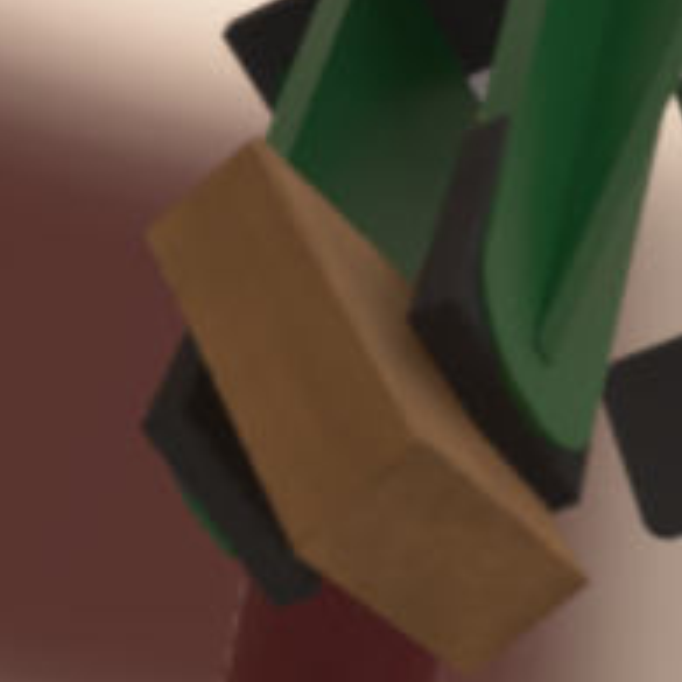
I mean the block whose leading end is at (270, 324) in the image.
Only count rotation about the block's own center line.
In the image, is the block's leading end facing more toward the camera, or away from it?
toward
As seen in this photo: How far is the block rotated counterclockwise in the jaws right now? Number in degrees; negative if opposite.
22
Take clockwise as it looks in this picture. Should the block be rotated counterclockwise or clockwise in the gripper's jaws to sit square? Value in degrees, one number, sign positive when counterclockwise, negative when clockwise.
-22
